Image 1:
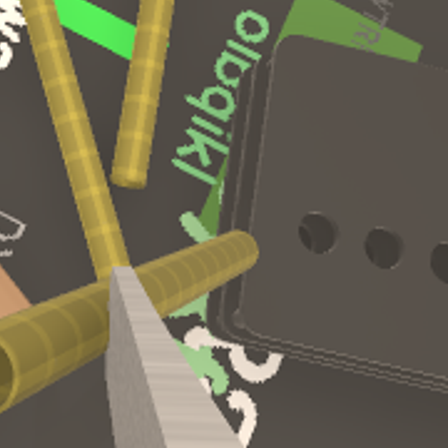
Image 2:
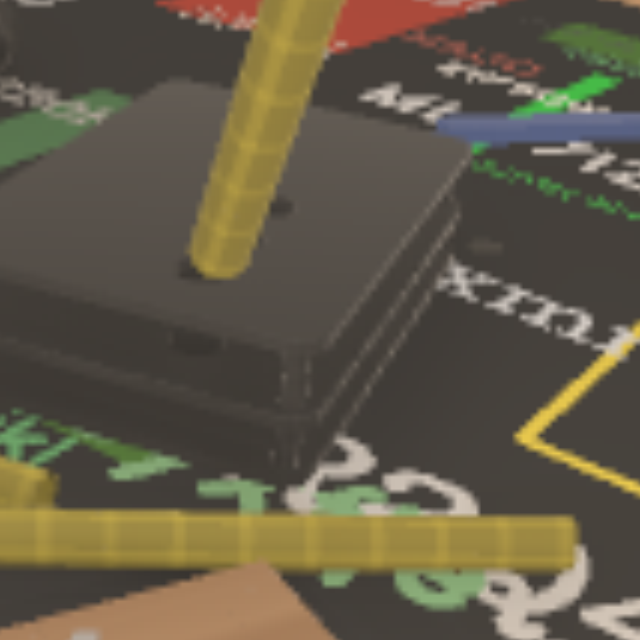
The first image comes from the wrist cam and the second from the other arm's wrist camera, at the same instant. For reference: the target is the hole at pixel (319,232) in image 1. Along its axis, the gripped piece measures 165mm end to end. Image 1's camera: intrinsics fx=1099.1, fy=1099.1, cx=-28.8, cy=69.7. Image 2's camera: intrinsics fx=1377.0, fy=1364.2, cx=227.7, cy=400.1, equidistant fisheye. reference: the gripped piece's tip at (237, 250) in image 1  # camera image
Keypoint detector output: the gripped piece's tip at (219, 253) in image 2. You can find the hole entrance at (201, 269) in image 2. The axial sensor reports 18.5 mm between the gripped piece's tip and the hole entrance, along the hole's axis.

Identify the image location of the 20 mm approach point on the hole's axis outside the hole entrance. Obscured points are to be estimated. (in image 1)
(350, 221)
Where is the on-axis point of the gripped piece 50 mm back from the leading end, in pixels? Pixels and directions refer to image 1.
(193, 271)
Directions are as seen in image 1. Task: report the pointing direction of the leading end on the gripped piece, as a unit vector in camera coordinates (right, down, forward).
[0.41, 0.06, 0.91]
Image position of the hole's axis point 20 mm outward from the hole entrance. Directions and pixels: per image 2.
(208, 176)
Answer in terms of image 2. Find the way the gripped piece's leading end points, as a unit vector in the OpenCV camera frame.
[-0.18, 0.44, 0.88]
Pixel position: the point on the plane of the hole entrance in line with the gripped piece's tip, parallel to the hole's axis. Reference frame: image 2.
(211, 345)
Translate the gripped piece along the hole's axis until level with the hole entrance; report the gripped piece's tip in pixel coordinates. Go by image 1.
(214, 259)
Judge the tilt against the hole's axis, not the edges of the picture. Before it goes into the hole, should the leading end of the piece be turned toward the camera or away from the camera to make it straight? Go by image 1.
toward
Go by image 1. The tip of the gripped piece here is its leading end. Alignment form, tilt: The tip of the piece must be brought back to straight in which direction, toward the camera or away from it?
The tip must be brought back 32.6° toward the camera.
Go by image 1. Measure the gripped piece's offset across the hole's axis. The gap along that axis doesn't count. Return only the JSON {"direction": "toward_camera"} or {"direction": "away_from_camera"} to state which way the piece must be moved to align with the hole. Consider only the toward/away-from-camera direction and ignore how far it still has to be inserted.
{"direction": "away_from_camera"}
